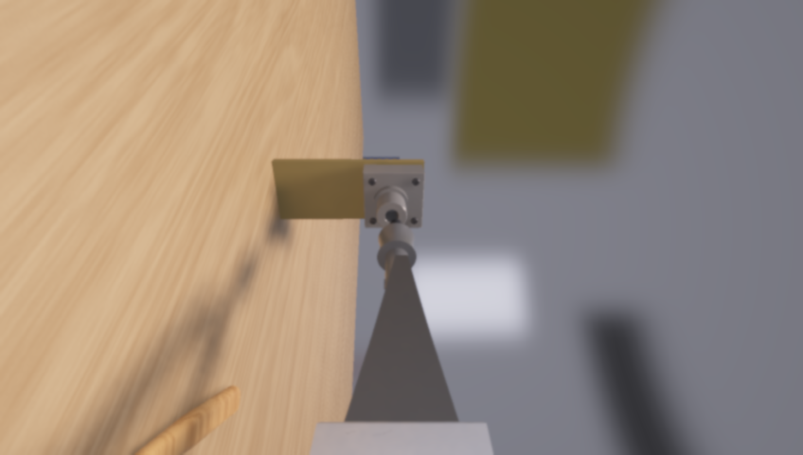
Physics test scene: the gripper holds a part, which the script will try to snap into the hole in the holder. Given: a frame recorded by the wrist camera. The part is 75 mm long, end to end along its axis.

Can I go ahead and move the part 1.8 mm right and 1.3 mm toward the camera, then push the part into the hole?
No. That move goes the wrong way. Shift the part 1.8 mm left and 1.3 mm toward the camera. Then guide it straight in.

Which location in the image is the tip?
(395, 224)

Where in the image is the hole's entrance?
(391, 216)

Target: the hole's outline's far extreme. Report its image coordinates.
(392, 222)

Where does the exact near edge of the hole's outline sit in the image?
(391, 210)

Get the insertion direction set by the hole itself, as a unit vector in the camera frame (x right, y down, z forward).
[-0.06, -0.45, 0.89]

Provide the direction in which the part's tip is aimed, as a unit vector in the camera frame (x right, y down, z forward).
[-0.03, -0.47, 0.88]

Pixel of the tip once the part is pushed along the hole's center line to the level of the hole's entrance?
(395, 218)
